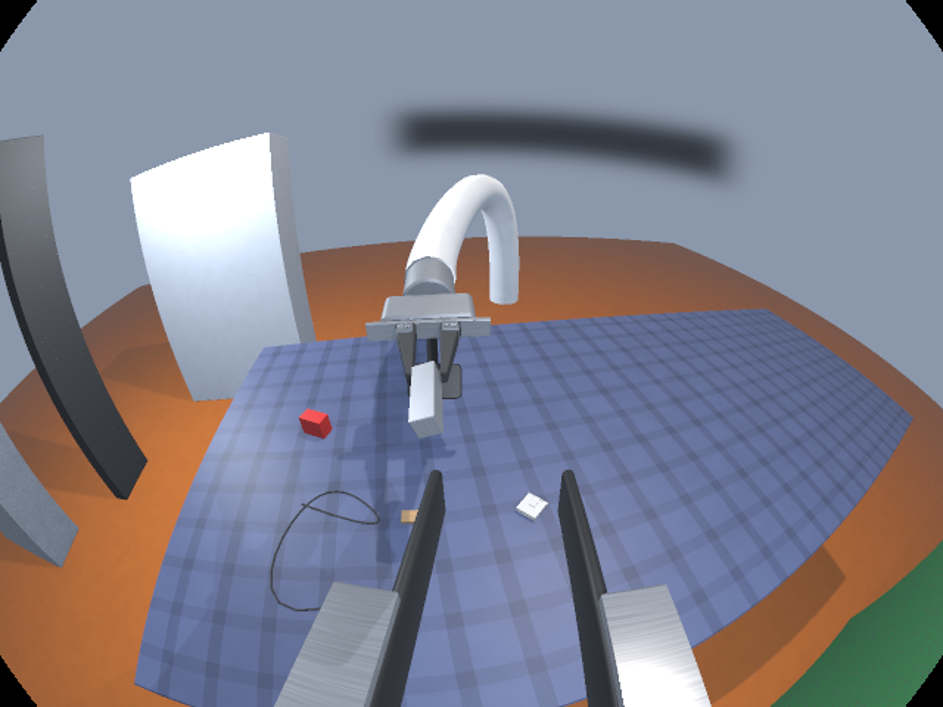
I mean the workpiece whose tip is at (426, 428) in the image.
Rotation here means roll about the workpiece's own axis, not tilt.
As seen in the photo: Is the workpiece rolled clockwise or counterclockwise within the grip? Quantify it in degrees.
17.0° counterclockwise
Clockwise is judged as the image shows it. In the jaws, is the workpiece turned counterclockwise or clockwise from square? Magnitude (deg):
17.0° counterclockwise
